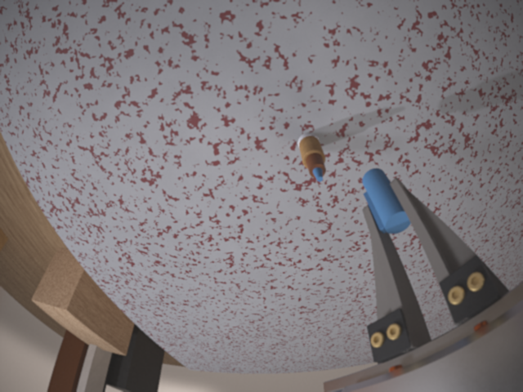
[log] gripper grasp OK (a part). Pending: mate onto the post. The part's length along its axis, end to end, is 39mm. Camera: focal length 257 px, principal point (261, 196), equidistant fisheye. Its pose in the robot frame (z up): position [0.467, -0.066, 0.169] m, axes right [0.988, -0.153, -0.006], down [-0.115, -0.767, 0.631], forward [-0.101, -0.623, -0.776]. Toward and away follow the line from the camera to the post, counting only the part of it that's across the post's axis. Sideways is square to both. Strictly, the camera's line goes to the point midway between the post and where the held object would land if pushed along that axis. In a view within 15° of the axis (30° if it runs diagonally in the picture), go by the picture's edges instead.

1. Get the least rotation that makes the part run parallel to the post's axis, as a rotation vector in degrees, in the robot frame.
[2, 0, 0]
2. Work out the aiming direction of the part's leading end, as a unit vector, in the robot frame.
[0.00, -0.03, -1.00]
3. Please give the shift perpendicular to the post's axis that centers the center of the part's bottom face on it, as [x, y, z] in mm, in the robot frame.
[-32.0, 0.5, 0.0]
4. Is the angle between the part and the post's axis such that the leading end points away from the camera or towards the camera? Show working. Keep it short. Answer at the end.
If it were straight, the part would be seen about 42° from end-on
It's seen about 40° from end-on
Its back end leans 42 - 40 = 2° towards the camera, so its leading end points away from the camera
Answer: Away
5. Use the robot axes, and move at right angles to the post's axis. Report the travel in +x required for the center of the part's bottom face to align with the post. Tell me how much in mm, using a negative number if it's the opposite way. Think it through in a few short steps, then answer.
Move right ≈ -29.6 mm, along [0.93, 0.37, 0.00]
Move away from the camera ≈ -12.4 mm, along [0.37, -0.93, 0.00]
x: -29.6 × 0.93 + -12.4 × 0.37 = -32.1 mm
Answer: -32.1
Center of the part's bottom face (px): (373, 178)
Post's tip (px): (320, 179)
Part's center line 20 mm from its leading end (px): (385, 199)
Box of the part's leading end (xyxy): [362, 167, 384, 188]
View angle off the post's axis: 37°
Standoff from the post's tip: 4.4 mm
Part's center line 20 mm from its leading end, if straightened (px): (385, 200)
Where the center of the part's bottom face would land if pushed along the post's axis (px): (371, 174)
